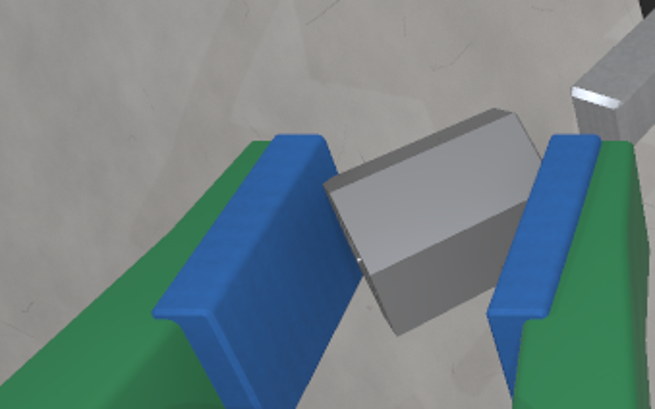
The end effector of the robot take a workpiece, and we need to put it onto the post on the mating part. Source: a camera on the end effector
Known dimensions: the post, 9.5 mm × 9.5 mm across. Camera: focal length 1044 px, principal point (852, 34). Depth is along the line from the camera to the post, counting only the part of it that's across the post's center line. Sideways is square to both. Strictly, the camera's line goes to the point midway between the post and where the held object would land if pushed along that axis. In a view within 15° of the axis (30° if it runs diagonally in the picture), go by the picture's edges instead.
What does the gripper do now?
Tilt the workpiece's tail end 20° down in the image and 20° toward the camera, pivoting on its leading end. Move the workpiece 1.1 mm down in the image and 1.2 mm away from the camera. Then push it straight on.
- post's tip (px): (597, 122)
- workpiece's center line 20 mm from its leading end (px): (385, 244)
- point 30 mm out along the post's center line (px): (456, 263)
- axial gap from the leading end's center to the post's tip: 14.2 mm
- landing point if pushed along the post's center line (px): (595, 113)
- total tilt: 28°
